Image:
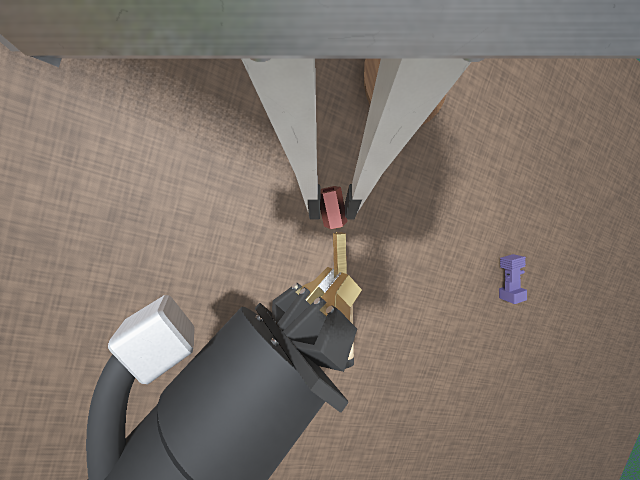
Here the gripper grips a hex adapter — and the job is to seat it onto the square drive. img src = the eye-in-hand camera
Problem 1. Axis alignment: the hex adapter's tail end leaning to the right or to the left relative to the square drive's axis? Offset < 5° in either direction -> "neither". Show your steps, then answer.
Leading end at (335, 224)
20 mm back along its center line: (329, 193)
If it were straight, that would be at (334, 191)
The difference has a component of 5.5 px to the left
At about 1.69 px/mm, that's 5.5 / 1.69 = 3.3 mm
Its tail end leans asin(3.3 / 20) = 9° that way, so its leading end points to the right
=> Left
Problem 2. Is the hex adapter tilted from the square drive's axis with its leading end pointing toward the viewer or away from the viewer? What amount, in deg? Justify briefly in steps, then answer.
If it were straight, the hex adapter would be seen about 81° from end-on
It's seen about 69° from end-on
Its tail end leans 81 - 69 = 12° toward the viewer, so its leading end points away from the viewer
=> 12° away
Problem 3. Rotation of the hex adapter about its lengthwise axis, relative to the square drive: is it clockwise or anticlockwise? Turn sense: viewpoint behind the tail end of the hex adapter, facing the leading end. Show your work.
Across its leading end, its midline runs from (324, 226) to (346, 222)
Matched to the square drive, that would run from (325, 228) to (345, 220)
So it's rolled about 22° clockwise
=> Clockwise
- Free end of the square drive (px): (339, 233)
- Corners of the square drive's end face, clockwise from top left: (332, 233), (341, 232), (346, 233), (336, 234)
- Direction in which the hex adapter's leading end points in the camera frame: [0.22, 0.89, 0.40]
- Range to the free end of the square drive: 16.2 cm
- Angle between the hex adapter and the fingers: 52°
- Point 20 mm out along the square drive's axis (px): (338, 201)
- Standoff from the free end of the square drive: 6.2 mm
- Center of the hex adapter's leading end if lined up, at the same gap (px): (338, 223)
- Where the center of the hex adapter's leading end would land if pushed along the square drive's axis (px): (336, 234)
